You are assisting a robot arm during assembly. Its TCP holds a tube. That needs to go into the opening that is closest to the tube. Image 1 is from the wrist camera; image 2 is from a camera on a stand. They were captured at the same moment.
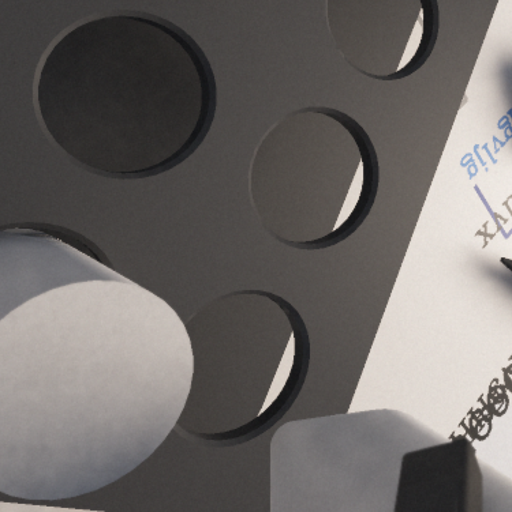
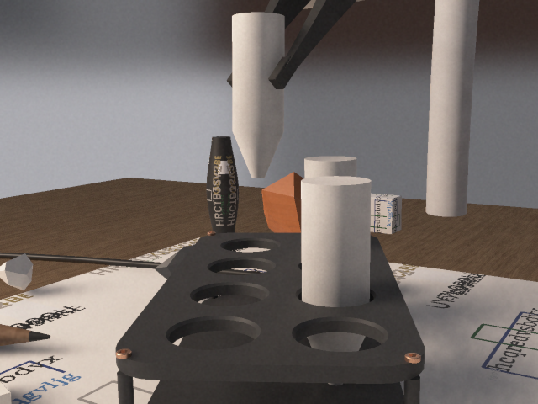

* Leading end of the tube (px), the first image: (289, 441)
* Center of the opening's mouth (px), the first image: (239, 367)
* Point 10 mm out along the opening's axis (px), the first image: (258, 379)
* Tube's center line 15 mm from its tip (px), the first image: (329, 476)
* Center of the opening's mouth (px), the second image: (250, 244)
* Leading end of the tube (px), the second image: (258, 177)
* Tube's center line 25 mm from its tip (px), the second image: (258, 132)
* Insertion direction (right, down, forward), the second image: [0.01, 0.99, 0.17]
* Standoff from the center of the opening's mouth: 3.70 cm
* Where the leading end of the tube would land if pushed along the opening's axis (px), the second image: (259, 242)
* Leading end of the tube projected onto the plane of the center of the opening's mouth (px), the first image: (211, 383)

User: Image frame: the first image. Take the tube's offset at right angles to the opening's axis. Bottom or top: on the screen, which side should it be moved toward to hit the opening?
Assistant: top

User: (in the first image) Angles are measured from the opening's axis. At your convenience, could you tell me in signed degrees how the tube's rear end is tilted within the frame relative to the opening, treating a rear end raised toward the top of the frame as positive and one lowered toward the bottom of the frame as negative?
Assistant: -2°

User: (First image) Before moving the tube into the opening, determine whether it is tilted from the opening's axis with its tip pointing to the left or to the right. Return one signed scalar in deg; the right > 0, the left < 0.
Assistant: 2

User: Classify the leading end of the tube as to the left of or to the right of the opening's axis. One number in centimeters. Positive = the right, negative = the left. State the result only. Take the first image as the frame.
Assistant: -0.61

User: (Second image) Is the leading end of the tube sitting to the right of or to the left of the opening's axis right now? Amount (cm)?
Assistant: Right, 0.51 cm
